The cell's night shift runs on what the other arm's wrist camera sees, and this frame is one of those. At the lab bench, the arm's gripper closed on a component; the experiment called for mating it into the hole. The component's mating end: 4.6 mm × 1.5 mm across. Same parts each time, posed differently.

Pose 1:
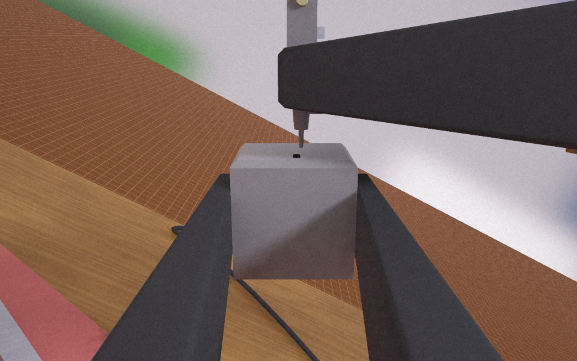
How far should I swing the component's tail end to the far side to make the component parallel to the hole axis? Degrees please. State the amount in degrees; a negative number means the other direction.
-5.2
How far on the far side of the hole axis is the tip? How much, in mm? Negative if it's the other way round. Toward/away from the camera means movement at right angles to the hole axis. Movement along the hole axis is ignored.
-0.4

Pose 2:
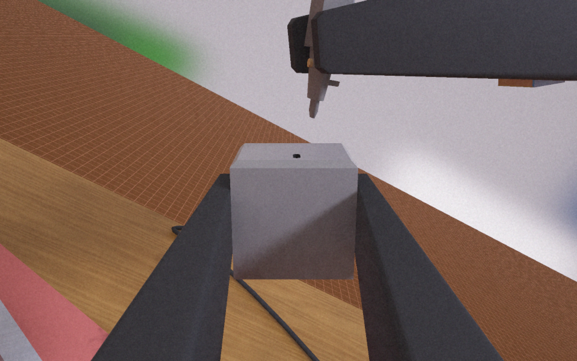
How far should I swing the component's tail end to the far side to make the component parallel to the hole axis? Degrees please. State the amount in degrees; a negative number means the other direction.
-1.1
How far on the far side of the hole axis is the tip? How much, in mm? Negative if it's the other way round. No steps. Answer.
+1.3

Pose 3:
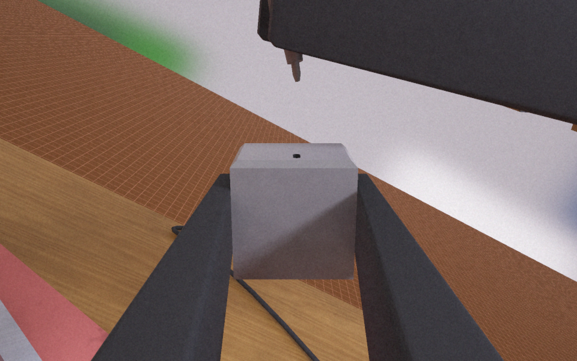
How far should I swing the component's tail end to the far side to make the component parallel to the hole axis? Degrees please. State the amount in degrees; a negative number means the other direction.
-6.7
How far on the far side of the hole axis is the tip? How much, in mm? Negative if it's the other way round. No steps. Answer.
+1.5

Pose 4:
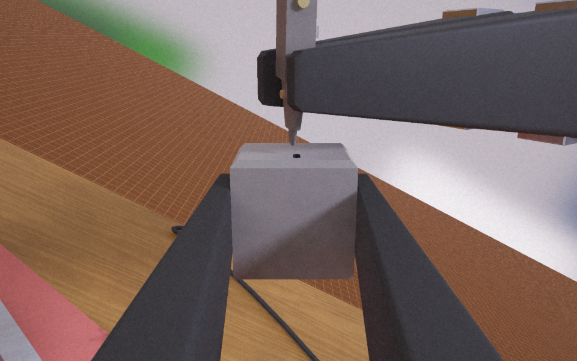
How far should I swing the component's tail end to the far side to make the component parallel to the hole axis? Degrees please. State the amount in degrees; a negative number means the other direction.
+5.9
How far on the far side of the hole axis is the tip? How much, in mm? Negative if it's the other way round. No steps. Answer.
+2.2

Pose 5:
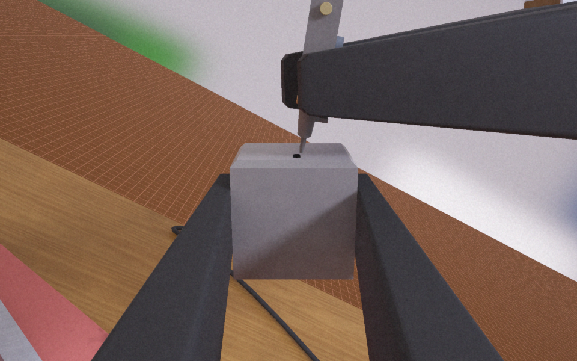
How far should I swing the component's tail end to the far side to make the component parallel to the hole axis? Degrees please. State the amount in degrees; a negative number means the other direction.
+2.5

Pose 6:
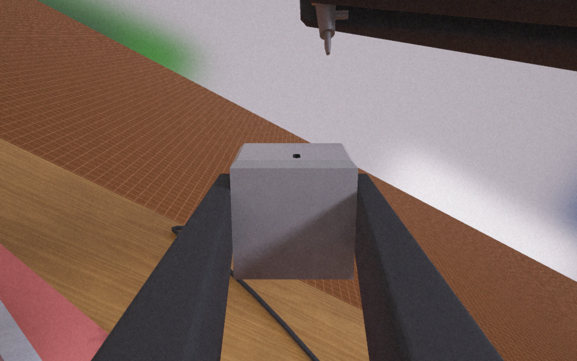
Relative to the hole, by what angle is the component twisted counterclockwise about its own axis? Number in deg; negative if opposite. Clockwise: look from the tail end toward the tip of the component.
+1.4
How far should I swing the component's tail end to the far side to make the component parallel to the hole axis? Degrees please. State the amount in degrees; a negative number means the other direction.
-17.4
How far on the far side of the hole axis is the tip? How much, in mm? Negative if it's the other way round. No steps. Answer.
+0.5

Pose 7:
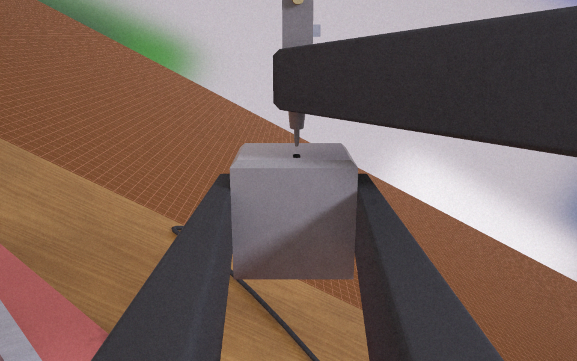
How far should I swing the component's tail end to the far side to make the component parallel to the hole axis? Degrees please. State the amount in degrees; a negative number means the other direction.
0.0
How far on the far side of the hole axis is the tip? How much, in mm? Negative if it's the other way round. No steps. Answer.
0.0

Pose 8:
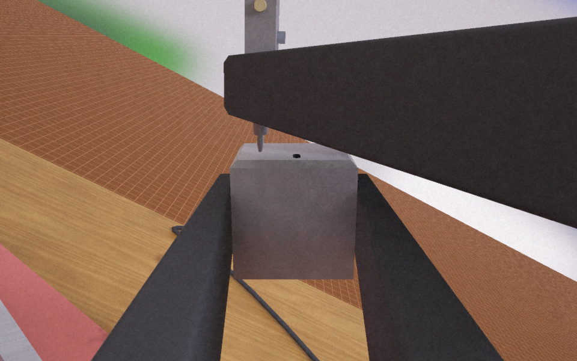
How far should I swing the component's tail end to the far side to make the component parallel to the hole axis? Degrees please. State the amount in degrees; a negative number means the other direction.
+2.1
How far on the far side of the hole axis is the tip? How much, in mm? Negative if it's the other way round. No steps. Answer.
+0.6
